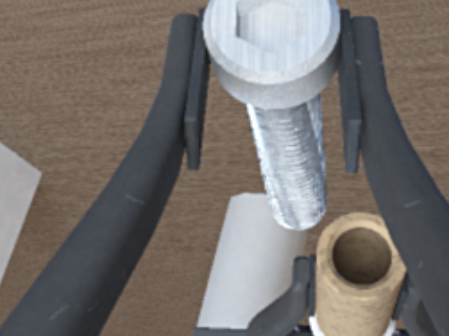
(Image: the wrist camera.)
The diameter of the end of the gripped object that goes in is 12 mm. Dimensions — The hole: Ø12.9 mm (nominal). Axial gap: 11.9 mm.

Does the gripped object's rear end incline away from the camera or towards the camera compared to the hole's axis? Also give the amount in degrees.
2° towards
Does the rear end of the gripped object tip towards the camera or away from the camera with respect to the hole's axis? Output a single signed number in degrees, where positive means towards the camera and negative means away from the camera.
2
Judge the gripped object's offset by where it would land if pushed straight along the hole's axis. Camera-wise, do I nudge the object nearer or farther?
nearer
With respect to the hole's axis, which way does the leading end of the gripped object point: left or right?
right
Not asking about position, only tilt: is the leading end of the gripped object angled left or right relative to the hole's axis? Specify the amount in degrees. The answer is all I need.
2° right
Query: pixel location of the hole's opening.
[362, 254]
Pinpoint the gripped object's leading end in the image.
[298, 203]
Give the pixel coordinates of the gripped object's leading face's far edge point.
[300, 177]
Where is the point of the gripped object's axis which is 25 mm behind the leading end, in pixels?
[292, 160]
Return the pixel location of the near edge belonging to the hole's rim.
[360, 283]
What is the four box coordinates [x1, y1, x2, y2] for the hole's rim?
[332, 225, 392, 283]
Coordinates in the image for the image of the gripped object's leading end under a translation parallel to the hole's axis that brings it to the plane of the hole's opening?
[299, 222]
